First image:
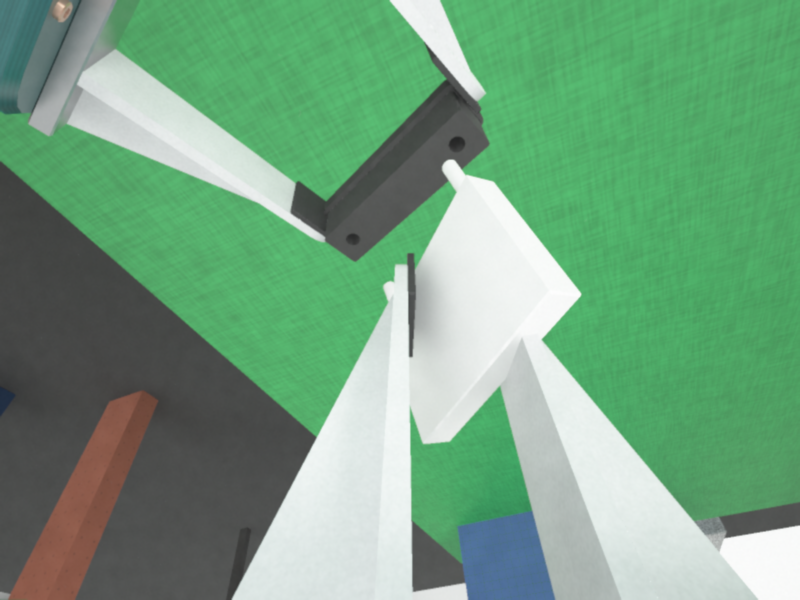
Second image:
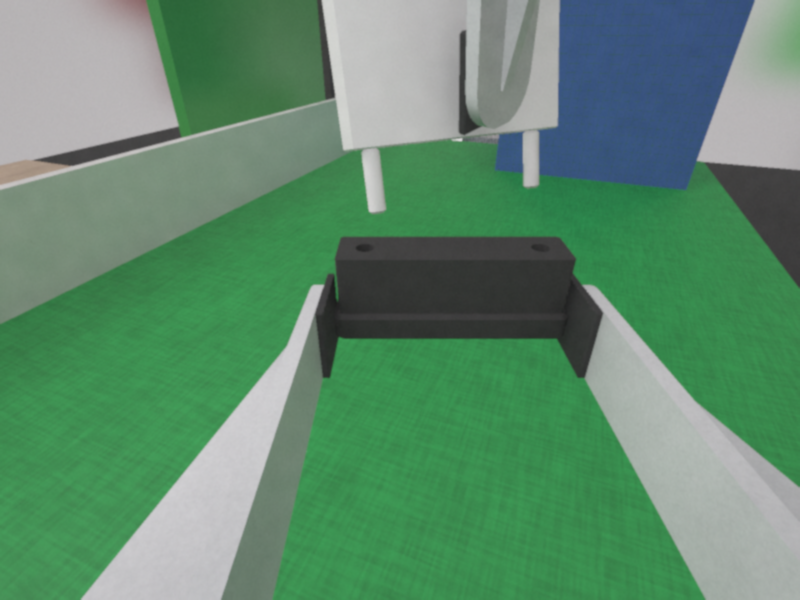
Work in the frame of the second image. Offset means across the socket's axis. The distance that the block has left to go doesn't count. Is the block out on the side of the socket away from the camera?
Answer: Yes
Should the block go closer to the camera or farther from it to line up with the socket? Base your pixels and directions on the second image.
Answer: Closer
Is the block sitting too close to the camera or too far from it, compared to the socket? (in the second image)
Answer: Too far
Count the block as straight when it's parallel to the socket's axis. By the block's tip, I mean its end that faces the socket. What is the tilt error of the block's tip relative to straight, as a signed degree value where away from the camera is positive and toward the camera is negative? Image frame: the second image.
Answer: -11.7°
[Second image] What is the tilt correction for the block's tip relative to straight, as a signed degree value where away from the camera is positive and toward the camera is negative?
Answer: +11.7°
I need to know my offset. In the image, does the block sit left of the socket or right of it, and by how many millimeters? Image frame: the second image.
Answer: Right of it, 1 mm
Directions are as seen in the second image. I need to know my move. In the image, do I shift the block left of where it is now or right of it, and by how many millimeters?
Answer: Left of it, 1 mm
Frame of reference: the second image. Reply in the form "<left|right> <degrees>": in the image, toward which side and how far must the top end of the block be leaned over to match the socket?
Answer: right 7.8
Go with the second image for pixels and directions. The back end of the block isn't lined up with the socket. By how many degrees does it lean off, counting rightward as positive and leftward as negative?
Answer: -7.8°
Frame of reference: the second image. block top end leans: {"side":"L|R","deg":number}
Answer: {"side":"L","deg":7.8}
